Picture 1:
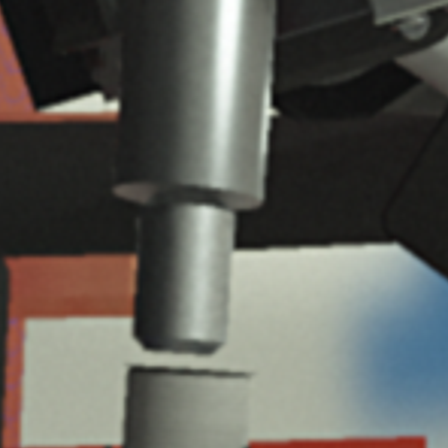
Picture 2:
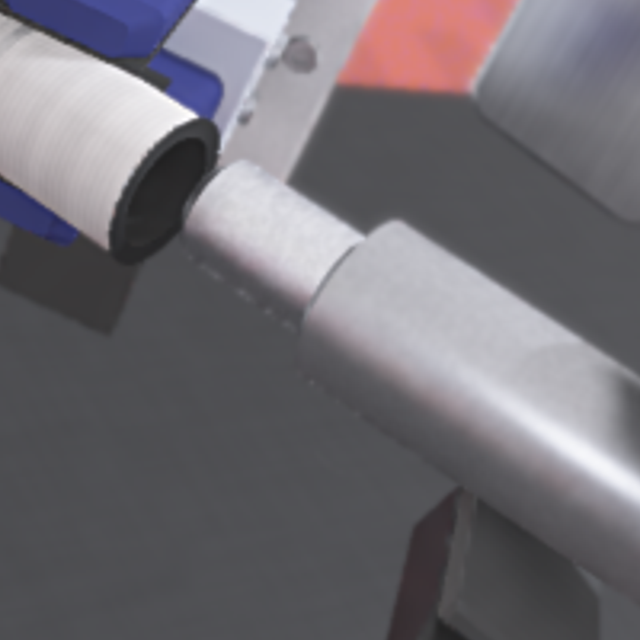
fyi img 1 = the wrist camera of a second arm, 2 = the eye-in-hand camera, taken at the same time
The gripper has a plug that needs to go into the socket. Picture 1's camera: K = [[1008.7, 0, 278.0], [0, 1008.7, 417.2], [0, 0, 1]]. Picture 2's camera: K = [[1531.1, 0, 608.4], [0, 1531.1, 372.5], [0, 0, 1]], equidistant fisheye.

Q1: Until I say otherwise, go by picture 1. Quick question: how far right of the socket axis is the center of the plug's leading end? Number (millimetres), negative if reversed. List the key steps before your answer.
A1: Tip at (178, 353), socket at (190, 370)
Gap along the axis ≈ 1.5 mm
Pushed straight in, it lands at (177, 369)
Its miss has a component of 12.8 px left
Scale that way ≈ 10.89 px/mm
Offset = 12.8 / 10.89 = 1.2 mm
Answer: -1.2

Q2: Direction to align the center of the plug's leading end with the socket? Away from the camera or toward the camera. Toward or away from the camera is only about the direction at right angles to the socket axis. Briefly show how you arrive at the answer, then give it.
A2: Picture 1: tip at (178, 353), socket at (190, 370)
Picture 2: tip at (206, 200), socket at (165, 191)
Let g be the gap along the axis, d the offset away from picture 1's camera, and s the offset to the right in picture 1
s ≈ -1.2 mm
In picture 1 it looks 1.4 mm out along the axis: 1.0 g + 0.02 d = 1.4
In picture 2 it looks -1.1 mm across the axis (down is positive): 0.56 d - 0.83 s = -1.1
Solving: g = 1.5 mm, d = -3.7 mm
Answer: Away

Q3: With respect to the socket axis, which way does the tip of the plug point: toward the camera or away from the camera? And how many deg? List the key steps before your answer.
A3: If it were straight, the plug would be seen about 90° from end-on
It's seen about 90° from end-on
Its back end leans 90 - 90 = 0°
Answer: 0 deg
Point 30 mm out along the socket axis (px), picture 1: (212, 46)
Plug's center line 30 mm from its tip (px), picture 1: (199, 16)
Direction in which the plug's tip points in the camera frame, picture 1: [-0.07, 1.00, 0.05]
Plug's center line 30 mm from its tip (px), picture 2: (532, 420)
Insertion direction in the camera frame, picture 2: [-0.84, -0.53, 0.14]
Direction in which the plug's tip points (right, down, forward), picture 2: [-0.83, -0.54, 0.14]
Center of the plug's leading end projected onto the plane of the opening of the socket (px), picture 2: (191, 191)
